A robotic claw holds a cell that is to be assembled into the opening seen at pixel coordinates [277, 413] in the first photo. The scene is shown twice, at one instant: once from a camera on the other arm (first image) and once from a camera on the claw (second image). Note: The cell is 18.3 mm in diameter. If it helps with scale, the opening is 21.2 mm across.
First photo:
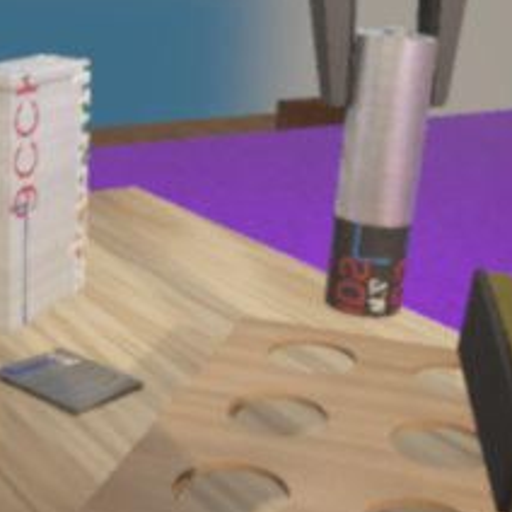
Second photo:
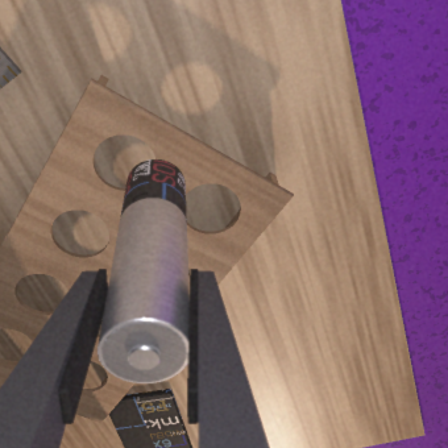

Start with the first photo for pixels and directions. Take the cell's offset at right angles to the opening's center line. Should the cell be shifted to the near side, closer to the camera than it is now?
Yes
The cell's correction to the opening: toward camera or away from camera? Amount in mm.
Toward camera, 37.4 mm.
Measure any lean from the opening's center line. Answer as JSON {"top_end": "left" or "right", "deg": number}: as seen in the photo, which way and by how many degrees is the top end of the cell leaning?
{"top_end": "right", "deg": 2.3}
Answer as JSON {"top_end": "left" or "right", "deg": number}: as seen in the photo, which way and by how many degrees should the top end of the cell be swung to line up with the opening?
{"top_end": "left", "deg": 2.3}
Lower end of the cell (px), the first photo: (361, 305)
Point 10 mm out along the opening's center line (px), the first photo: (280, 369)
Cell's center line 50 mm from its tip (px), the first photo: (388, 100)
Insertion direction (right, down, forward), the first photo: [-0.05, 0.97, 0.23]
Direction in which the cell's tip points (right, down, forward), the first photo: [-0.09, 0.97, 0.23]
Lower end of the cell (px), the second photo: (156, 184)
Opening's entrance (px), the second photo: (80, 234)
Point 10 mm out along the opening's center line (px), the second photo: (74, 251)
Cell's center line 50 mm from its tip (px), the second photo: (148, 299)
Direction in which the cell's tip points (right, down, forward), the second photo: [-0.04, -0.48, 0.87]
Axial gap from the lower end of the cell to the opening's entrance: 12.6 mm
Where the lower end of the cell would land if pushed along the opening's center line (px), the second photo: (159, 165)
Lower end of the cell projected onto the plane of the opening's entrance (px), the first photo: (357, 354)
